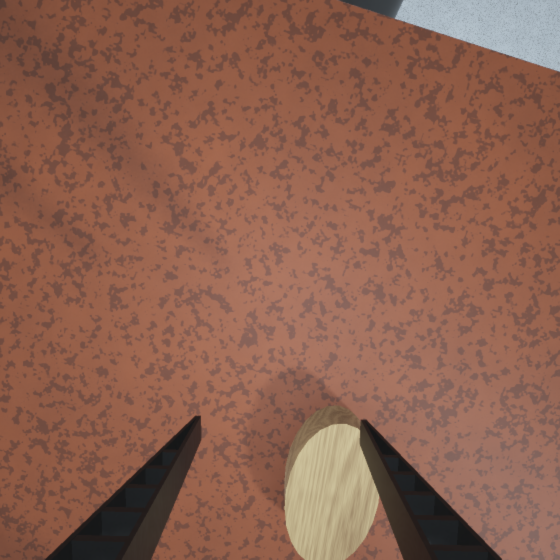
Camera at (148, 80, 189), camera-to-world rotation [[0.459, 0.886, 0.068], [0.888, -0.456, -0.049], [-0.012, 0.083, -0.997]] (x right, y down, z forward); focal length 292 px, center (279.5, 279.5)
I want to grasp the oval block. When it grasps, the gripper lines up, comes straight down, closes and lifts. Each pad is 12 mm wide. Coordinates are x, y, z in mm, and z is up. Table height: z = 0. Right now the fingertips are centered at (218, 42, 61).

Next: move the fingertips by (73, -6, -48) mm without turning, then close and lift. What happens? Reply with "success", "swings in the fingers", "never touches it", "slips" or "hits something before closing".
success

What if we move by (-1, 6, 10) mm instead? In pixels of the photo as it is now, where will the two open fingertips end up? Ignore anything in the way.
(204, 435) and (377, 439)

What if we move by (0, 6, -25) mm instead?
(223, 396) and (357, 399)

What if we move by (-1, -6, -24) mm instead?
(203, 404) and (337, 406)

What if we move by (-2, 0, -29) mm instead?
(214, 395) and (345, 398)

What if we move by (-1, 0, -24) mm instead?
(212, 400) and (347, 403)

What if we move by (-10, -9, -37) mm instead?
(197, 382) and (322, 384)
